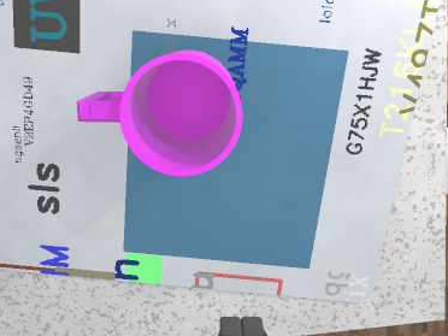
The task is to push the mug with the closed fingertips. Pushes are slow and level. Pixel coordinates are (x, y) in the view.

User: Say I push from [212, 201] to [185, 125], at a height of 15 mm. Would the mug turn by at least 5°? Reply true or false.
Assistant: false

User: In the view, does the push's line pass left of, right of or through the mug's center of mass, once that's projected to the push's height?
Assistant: Through it
